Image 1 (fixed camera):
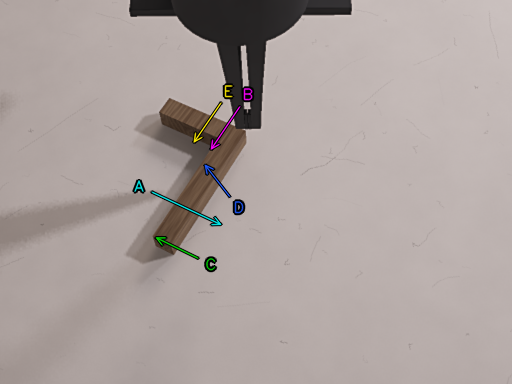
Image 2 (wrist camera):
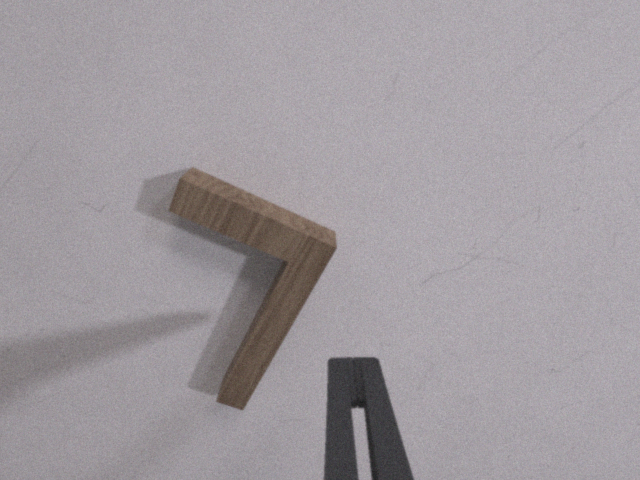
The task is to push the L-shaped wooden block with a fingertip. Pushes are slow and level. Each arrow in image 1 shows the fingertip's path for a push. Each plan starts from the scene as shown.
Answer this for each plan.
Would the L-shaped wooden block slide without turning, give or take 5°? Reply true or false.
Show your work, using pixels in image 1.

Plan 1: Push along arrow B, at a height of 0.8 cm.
Center of mass: (199, 165)
Path: (239, 106) to (211, 148)
The line of the push goes through the center of mass.
That leaves almost no lever to turn it.
Answer: true

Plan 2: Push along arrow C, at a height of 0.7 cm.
Center of mass: (199, 165)
Path: (197, 258) to (156, 237)
Looking along the push, its line passes 6.7 cm left of the center of mass.
Pushing on the left turns it clockwise.
Answer: false
